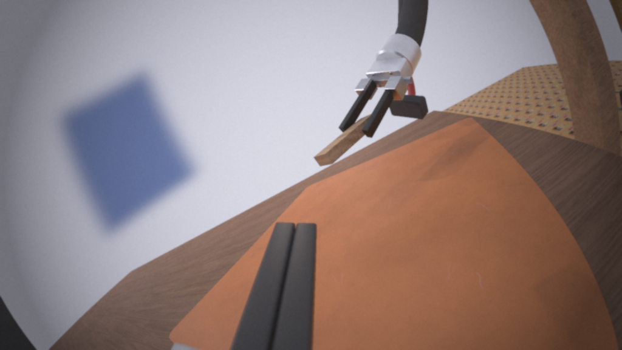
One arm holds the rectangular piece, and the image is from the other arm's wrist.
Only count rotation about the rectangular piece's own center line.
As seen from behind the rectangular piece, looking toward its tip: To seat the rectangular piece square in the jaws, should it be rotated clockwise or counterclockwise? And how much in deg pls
Counterclockwise, 20.5 degrees

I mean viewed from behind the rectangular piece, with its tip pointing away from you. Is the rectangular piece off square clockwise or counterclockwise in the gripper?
Clockwise

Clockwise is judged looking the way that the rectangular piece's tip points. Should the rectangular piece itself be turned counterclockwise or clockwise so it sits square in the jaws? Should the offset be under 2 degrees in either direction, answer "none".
Counterclockwise
